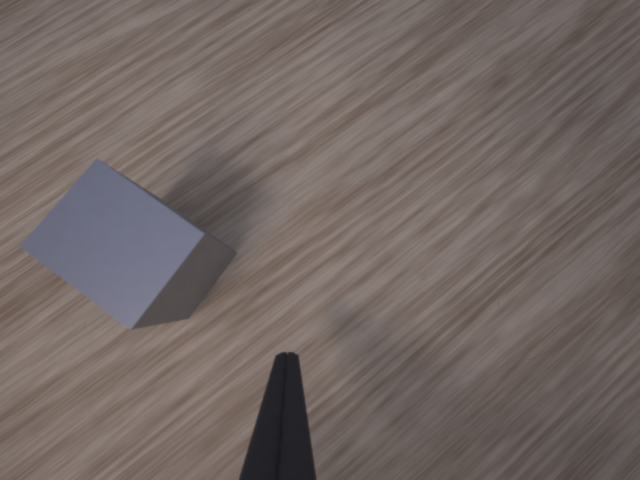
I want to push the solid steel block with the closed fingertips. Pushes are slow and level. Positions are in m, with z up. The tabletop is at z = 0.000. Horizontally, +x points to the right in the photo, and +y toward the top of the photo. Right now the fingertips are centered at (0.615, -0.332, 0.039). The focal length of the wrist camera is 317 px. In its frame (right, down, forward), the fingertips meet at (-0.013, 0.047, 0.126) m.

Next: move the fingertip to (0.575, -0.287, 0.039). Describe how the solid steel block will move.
It slides, and turns counterclockwise by about 10° (seen from above).

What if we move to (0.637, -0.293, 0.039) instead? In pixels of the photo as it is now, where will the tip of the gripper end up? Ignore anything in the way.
(342, 261)

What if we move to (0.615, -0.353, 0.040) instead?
(286, 417)

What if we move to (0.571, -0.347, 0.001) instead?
(206, 374)

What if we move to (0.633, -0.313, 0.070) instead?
(339, 313)

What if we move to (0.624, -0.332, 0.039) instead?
(310, 359)

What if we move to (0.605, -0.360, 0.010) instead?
(271, 409)

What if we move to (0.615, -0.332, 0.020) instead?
(290, 350)
